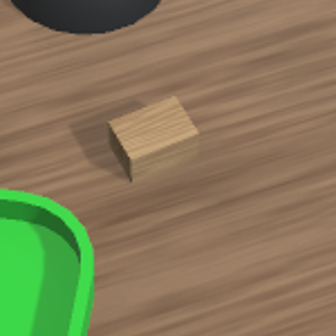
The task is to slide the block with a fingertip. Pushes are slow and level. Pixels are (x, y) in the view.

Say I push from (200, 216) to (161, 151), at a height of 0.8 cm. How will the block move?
It slides along with almost no turn.
